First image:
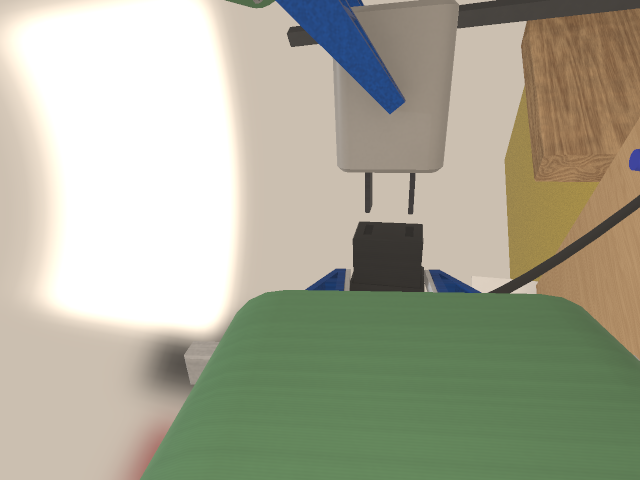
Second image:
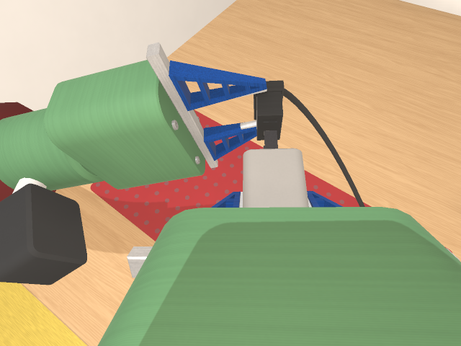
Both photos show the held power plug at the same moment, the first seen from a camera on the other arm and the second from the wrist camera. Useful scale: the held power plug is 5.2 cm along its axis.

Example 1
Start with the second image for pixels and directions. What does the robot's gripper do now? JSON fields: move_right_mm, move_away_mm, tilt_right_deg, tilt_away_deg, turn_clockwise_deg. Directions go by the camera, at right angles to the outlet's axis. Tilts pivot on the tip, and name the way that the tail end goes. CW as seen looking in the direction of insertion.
{"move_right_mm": 0.0, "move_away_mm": 0.0, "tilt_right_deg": 0, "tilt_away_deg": 0, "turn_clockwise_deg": 0}
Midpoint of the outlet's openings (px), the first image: [388, 230]
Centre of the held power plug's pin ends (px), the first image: [389, 210]
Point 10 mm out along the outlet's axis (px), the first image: [389, 200]
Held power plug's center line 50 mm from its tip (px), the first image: [395, 17]
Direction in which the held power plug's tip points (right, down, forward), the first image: [0.06, 0.88, 0.47]
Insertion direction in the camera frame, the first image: [0.06, 0.88, 0.47]
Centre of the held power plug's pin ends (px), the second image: [269, 138]
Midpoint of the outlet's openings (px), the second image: [269, 128]
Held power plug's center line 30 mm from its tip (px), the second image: [272, 190]
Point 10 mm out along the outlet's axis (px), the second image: [270, 143]
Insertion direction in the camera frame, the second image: [0.03, -0.87, 0.48]
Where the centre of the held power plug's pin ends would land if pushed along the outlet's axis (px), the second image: [269, 128]
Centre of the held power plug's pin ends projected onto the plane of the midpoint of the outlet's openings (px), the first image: [388, 230]
